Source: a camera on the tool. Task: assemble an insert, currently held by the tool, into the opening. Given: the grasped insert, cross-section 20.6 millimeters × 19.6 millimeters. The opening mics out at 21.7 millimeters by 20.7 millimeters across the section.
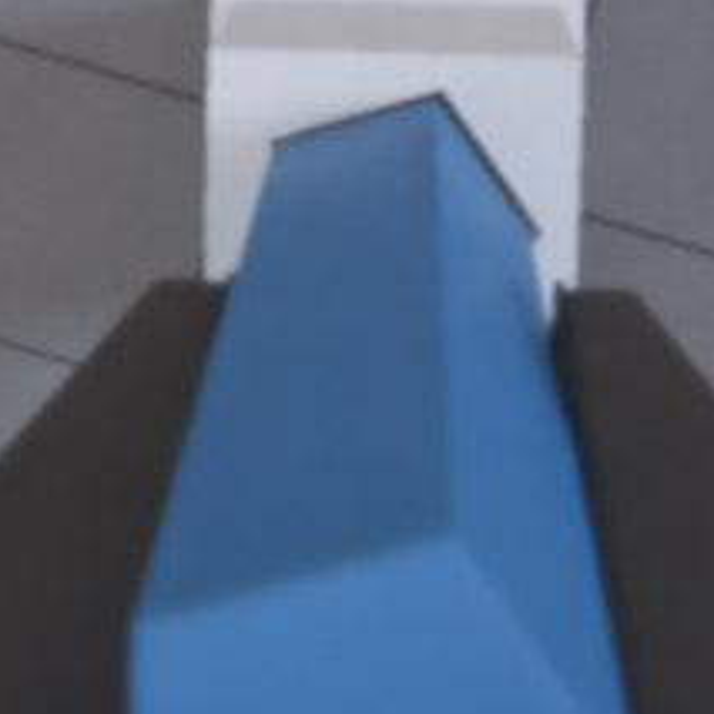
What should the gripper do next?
It's lined up and straight, so push it straight in.
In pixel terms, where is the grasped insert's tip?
(387, 231)
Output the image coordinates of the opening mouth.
(391, 229)
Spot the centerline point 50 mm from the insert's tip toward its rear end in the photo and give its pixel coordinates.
(376, 445)
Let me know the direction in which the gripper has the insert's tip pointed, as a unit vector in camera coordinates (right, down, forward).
[-0.01, -0.11, 0.99]
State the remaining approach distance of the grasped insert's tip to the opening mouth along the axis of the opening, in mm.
Can't tell exactly when looking along the axis: about 0 to 6 mm. A side view would help.
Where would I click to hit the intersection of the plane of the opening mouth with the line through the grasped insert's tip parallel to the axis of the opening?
(387, 231)
